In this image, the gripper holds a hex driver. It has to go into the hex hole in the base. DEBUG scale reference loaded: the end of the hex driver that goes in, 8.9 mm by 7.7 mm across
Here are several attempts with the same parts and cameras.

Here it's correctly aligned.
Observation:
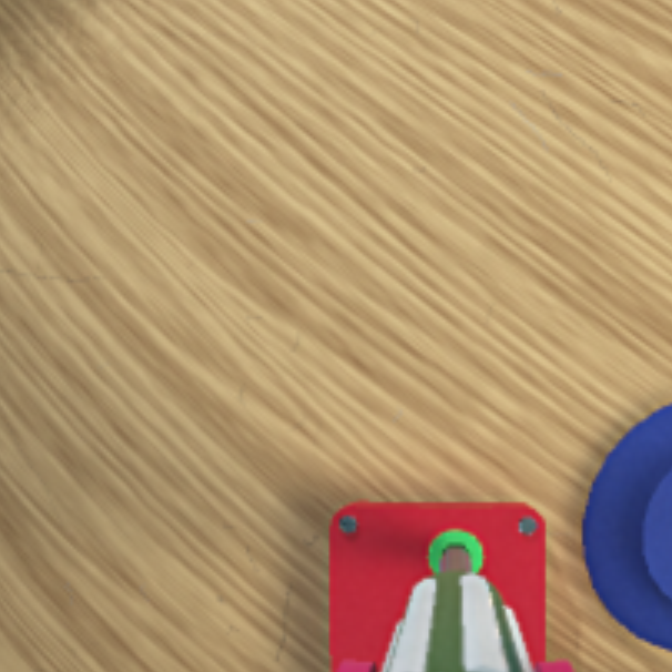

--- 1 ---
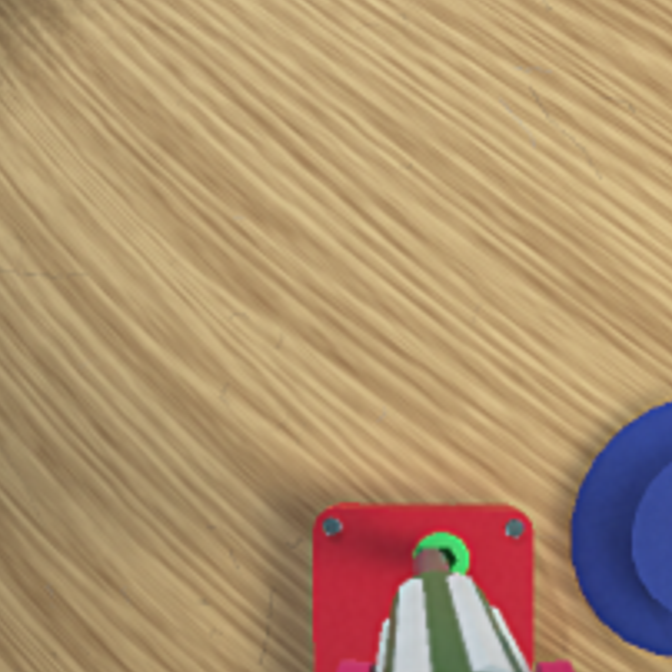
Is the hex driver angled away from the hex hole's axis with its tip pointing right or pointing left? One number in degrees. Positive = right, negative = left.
-2
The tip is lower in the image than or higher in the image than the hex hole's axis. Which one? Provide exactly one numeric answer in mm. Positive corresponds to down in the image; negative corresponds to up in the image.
0

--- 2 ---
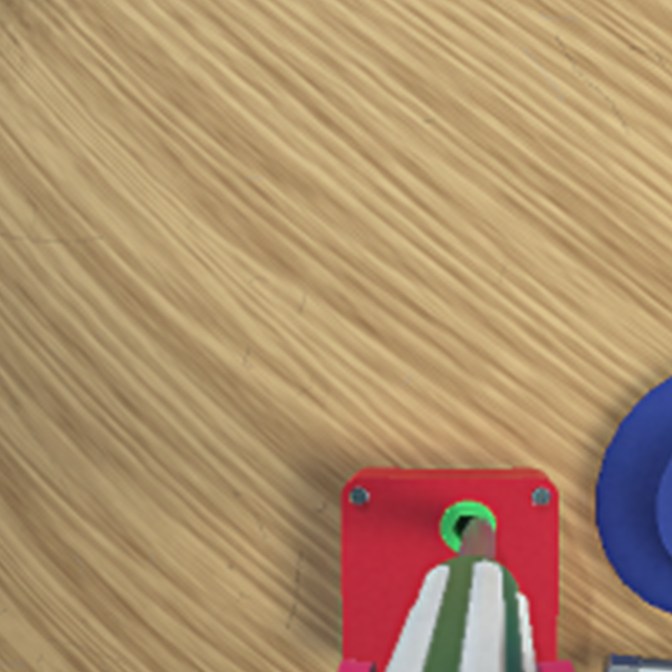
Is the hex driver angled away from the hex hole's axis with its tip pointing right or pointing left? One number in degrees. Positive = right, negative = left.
3
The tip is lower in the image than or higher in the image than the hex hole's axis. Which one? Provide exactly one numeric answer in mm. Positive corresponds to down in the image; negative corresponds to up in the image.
0

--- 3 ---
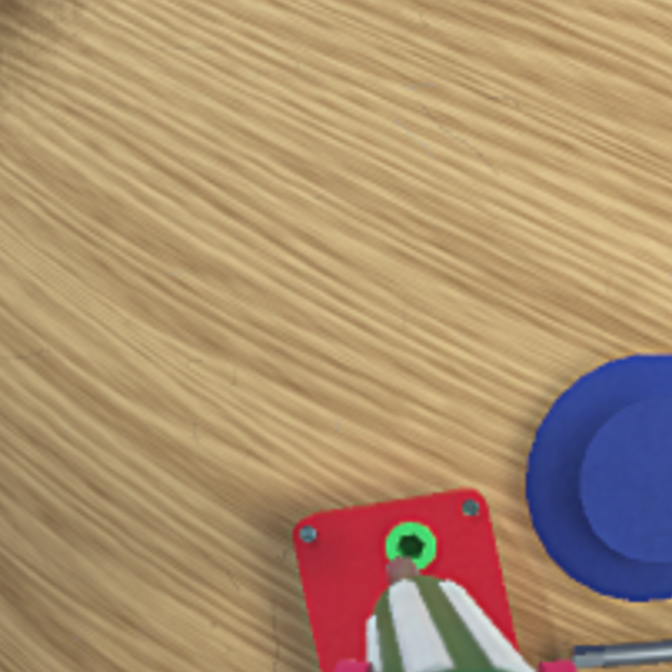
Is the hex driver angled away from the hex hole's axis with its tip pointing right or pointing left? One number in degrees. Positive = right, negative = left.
-7
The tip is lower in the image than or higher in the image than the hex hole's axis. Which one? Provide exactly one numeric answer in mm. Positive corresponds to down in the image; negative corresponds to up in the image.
3

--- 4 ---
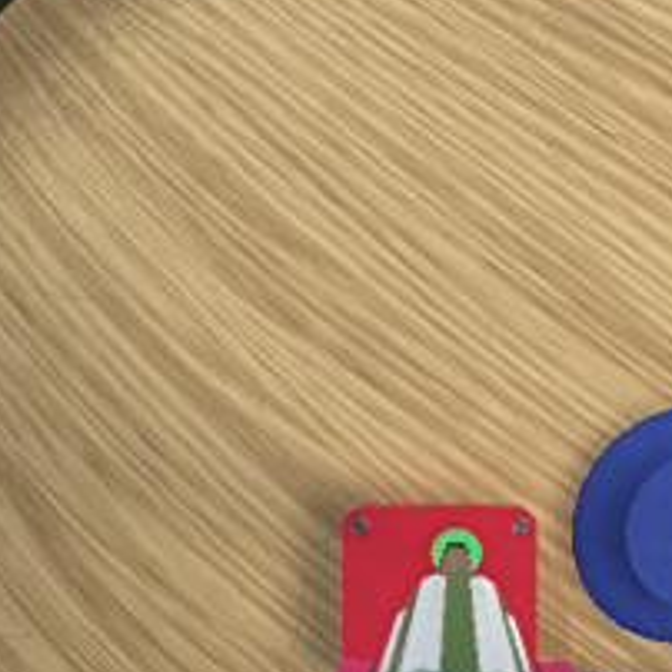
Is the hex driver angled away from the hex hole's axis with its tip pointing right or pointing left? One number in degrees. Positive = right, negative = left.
0
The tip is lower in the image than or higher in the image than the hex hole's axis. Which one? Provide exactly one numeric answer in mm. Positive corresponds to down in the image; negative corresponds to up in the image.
-3

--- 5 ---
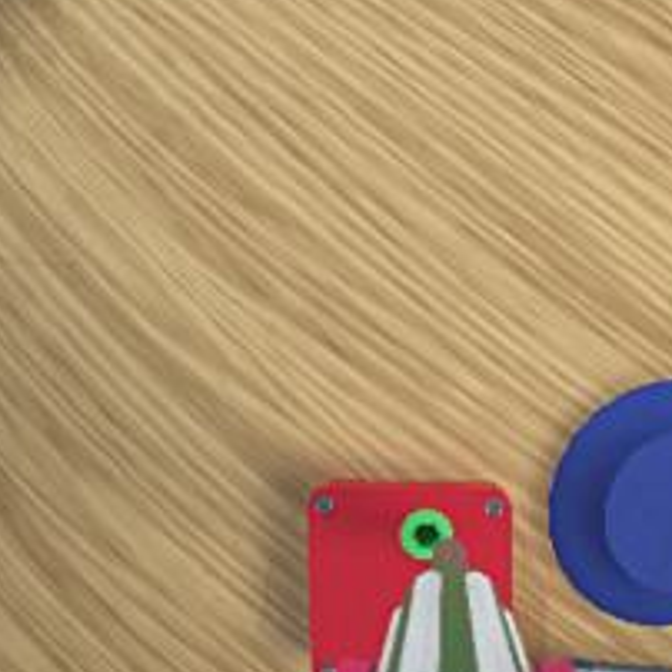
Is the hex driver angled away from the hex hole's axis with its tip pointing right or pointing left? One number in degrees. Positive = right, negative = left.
0
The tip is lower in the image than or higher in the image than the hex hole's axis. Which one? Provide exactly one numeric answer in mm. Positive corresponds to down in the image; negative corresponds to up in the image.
1

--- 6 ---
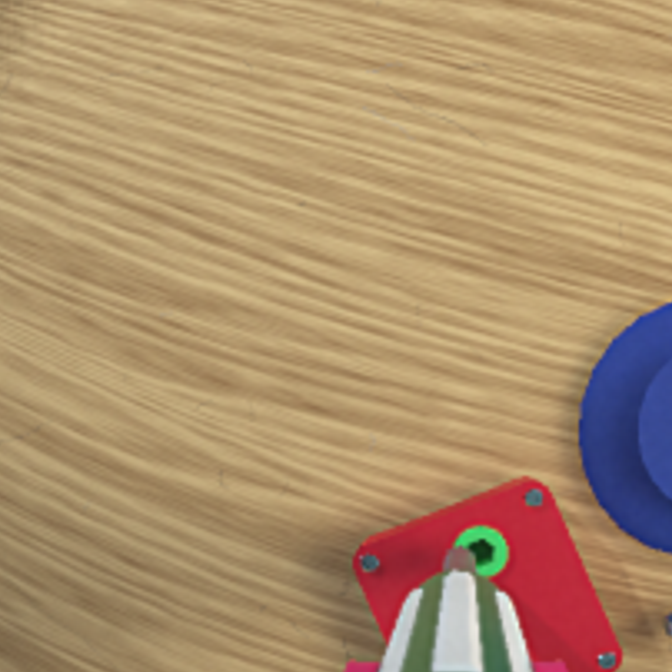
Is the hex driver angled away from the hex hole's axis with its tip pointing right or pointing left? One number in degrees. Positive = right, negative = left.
1
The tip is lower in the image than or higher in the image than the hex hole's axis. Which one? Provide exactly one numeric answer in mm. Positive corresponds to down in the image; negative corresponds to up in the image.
1
